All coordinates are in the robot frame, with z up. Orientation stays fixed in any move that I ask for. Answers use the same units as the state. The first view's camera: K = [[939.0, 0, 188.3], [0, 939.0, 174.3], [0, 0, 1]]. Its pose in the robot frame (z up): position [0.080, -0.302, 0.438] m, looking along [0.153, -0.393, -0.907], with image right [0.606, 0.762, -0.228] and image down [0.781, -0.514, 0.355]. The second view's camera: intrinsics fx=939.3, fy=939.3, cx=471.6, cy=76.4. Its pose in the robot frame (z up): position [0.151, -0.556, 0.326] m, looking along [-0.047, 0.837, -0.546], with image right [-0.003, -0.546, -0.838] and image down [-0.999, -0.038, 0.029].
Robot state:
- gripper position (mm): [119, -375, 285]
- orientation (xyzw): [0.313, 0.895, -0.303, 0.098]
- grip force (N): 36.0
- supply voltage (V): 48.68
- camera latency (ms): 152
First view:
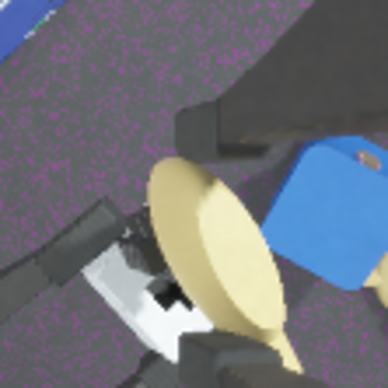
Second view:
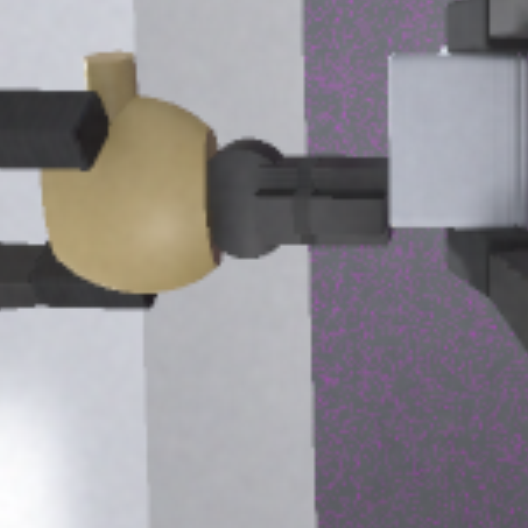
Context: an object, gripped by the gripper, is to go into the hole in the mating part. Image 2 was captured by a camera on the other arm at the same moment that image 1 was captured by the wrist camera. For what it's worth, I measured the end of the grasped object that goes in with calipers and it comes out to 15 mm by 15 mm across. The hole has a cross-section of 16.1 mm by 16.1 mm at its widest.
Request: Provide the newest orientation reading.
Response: [0.313, 0.895, -0.303, 0.098]
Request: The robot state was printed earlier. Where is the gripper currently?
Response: [119, -375, 285]
